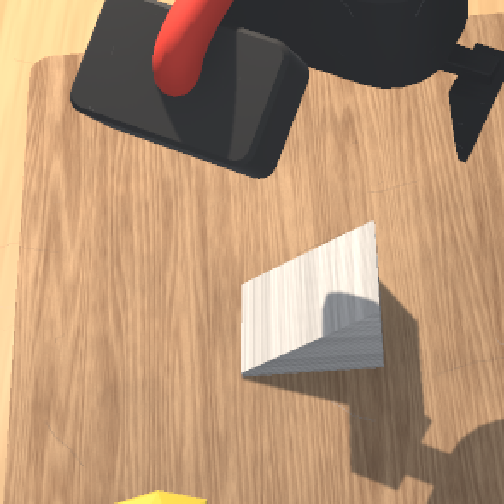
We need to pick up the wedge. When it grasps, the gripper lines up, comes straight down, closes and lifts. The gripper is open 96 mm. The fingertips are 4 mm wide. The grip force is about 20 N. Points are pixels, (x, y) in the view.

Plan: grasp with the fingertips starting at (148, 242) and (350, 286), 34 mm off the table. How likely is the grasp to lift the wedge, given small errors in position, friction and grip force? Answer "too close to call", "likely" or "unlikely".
unlikely
